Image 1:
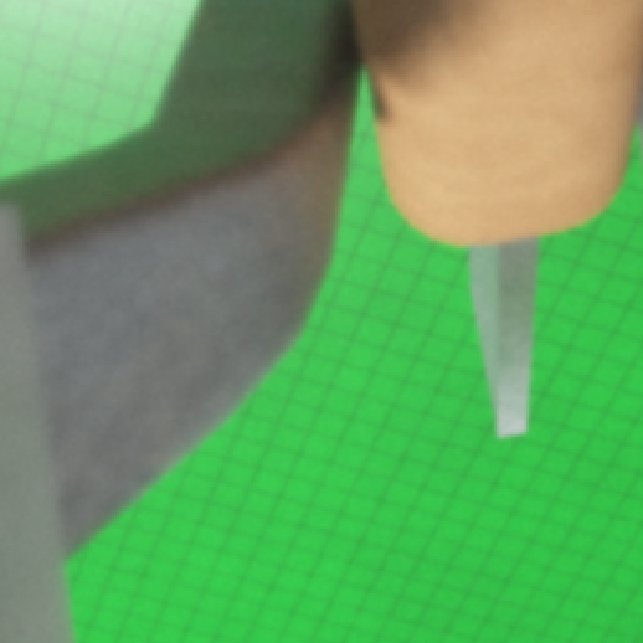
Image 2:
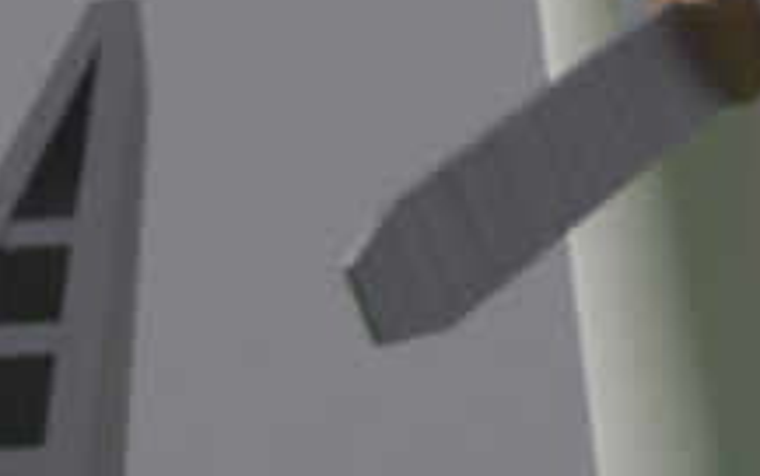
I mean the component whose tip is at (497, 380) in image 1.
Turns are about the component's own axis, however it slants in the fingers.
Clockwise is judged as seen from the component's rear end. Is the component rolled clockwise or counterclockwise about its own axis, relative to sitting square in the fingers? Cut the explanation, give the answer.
counterclockwise
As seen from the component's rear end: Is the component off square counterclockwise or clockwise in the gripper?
counterclockwise
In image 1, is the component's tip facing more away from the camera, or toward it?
away
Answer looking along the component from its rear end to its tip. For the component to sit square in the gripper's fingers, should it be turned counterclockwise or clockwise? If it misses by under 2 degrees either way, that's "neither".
clockwise
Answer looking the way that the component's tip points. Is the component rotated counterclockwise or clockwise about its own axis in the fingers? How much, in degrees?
counterclockwise, 11 degrees
